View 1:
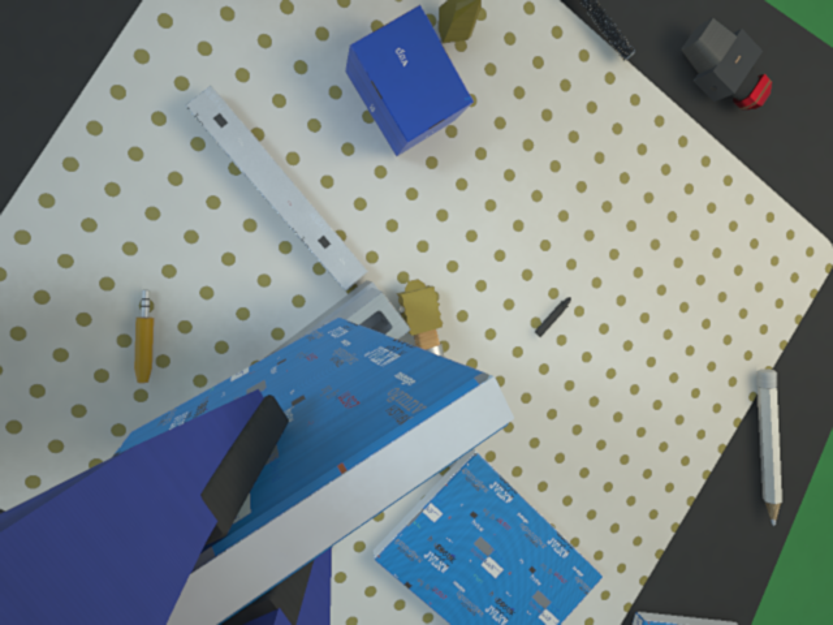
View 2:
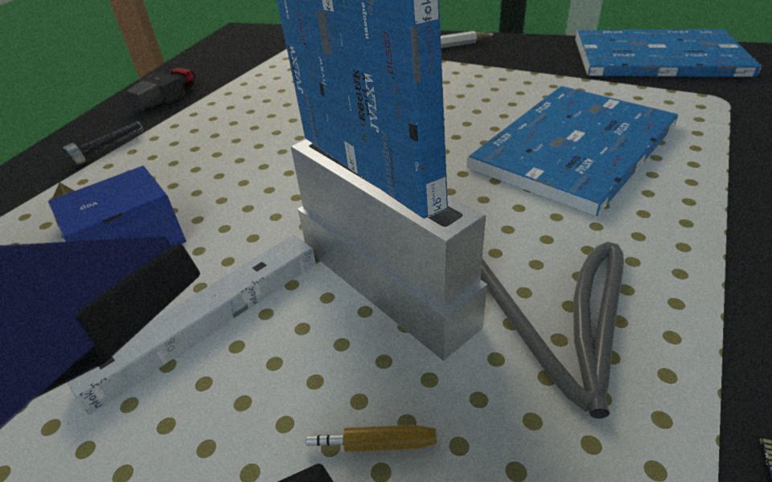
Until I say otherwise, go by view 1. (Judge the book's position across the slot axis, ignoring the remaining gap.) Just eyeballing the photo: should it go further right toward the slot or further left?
It should go further right.

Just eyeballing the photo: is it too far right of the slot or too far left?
It's too far left.

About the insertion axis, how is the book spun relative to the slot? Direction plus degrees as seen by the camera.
CW 10°

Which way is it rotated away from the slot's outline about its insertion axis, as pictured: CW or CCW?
CW

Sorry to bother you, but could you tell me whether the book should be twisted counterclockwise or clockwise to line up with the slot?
Counterclockwise

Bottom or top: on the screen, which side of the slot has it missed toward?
top

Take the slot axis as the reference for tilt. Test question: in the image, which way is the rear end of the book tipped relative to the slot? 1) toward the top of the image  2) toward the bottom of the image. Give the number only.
1

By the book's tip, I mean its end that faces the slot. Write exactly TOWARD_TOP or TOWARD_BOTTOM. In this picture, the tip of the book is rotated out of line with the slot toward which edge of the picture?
TOWARD_BOTTOM

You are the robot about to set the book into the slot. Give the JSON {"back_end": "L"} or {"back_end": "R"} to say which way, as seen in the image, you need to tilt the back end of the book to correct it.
{"back_end": "L"}

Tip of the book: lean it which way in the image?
Right
